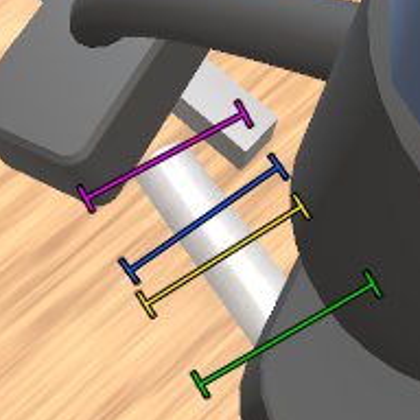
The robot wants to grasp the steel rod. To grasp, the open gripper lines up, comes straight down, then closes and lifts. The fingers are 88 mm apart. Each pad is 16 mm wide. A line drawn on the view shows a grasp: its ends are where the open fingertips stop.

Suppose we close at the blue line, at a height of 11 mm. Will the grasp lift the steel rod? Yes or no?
Yes
